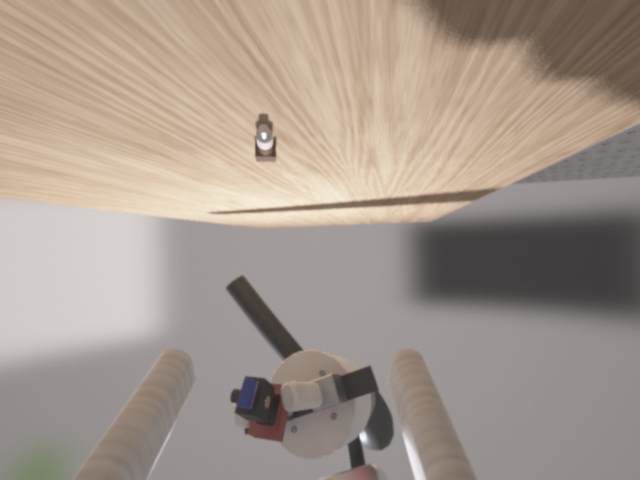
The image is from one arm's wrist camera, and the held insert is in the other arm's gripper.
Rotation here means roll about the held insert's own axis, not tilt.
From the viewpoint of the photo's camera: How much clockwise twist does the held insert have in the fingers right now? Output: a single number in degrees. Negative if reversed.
20
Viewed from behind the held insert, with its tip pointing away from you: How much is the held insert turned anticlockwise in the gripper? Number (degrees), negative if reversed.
20
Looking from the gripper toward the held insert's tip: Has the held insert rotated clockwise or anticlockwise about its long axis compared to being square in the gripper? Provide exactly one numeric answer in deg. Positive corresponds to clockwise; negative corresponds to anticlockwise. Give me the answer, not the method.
-20
